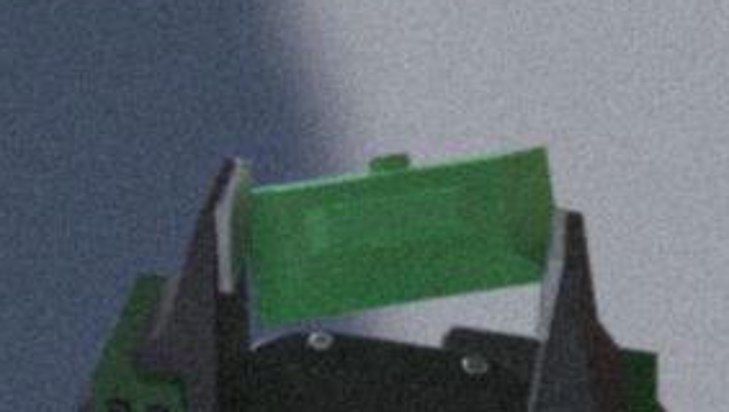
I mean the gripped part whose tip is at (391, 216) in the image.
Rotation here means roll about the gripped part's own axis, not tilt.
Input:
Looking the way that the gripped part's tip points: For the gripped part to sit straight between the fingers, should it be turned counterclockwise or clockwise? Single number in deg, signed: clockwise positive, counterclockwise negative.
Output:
-17.5

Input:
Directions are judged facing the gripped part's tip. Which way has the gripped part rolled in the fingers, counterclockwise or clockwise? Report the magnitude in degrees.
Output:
Counterclockwise, 17.5°
